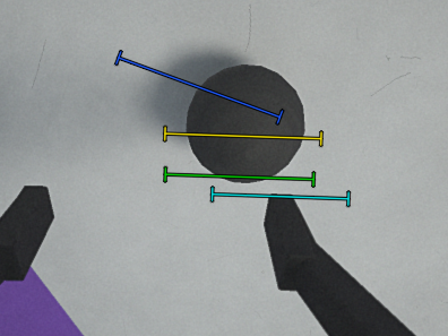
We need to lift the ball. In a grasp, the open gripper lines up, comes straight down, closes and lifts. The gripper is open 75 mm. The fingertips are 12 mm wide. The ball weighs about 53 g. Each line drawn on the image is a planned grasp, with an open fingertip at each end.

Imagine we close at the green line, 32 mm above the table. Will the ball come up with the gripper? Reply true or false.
false
